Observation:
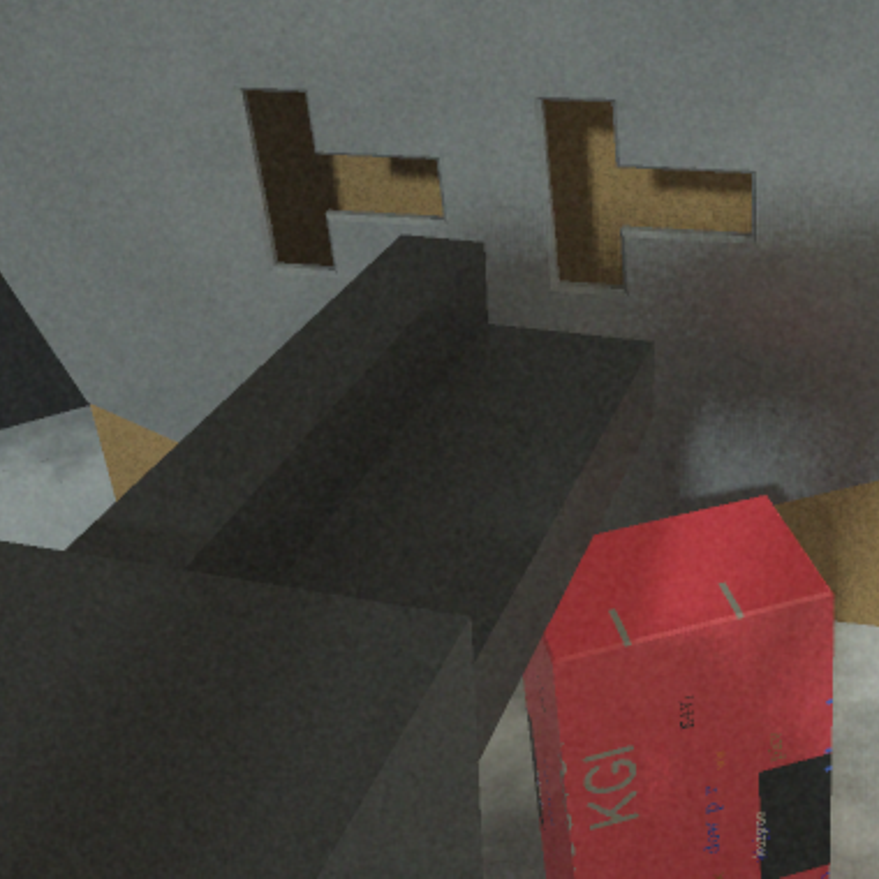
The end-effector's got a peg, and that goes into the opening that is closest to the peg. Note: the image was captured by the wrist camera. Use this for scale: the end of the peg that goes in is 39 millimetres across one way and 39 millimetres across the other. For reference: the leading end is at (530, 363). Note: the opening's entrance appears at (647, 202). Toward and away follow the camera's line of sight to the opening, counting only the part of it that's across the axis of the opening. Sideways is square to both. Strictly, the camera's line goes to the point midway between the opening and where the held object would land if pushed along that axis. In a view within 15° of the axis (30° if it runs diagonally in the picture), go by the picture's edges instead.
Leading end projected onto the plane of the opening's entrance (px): (632, 177)
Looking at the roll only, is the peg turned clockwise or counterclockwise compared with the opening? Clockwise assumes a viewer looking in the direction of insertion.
Clockwise
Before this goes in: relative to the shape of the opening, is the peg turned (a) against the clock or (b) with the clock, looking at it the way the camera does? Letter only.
b
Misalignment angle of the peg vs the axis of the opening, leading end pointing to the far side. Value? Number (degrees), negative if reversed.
5.0
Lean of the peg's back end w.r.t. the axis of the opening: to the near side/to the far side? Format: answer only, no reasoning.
Near side
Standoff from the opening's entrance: 68 mm
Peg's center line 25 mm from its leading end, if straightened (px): (479, 456)
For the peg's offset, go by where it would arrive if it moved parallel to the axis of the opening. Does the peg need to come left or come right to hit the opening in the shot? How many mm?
Right, 5 mm
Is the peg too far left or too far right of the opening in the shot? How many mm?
Left, 5 mm
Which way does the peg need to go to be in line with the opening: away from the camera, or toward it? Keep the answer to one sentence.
It needs to go away from the camera.
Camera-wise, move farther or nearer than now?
Farther
